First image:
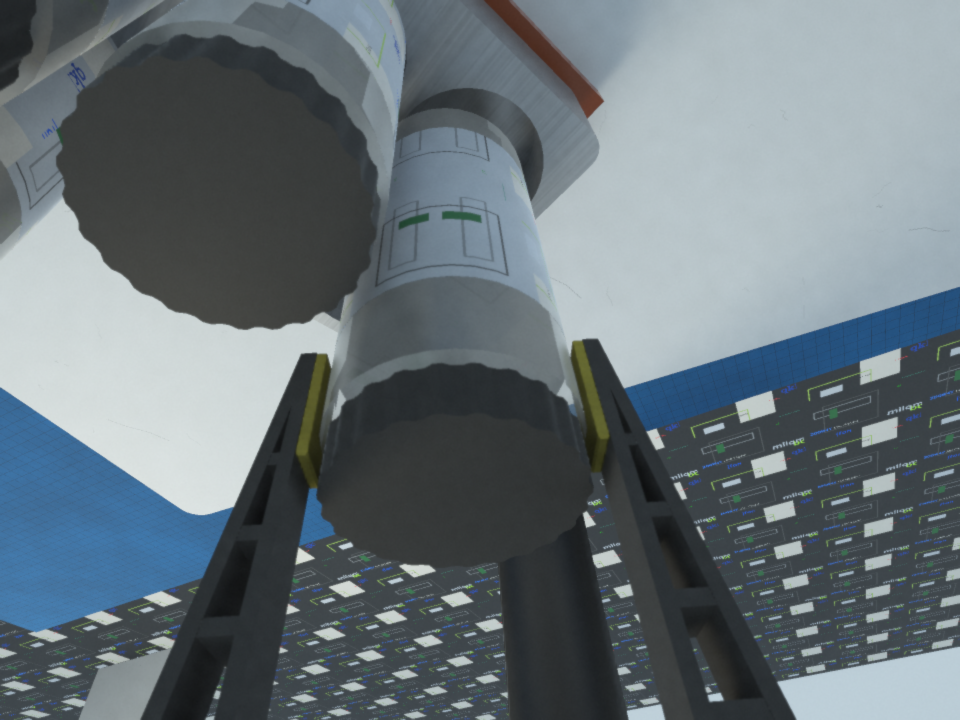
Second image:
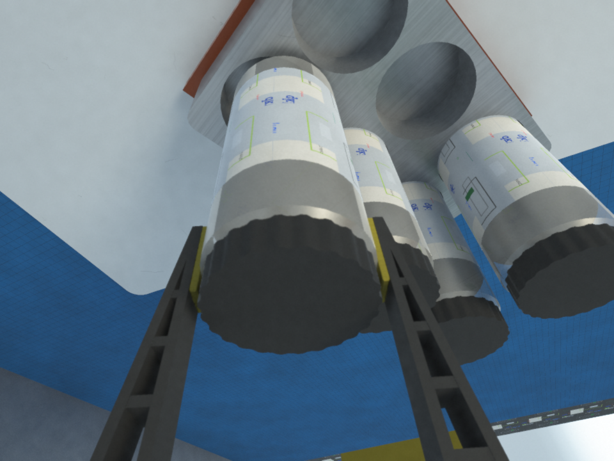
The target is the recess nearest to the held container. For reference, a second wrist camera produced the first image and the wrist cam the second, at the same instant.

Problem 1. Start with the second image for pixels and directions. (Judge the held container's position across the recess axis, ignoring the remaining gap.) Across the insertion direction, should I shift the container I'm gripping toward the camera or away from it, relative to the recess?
I should shift it away from the camera.

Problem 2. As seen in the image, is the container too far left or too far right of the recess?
Too far right

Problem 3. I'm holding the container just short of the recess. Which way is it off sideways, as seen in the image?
Right.

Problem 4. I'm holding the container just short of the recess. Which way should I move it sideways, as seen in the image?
Left.
